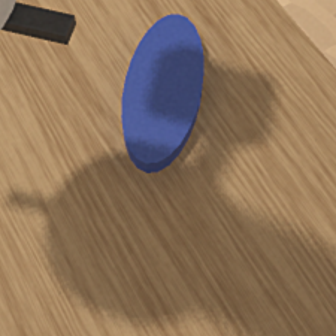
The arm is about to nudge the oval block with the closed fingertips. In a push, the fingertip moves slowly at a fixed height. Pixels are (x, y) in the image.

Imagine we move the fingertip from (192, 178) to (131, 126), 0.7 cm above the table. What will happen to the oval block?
It slides, and turns clockwise by about 30° (seen from above).
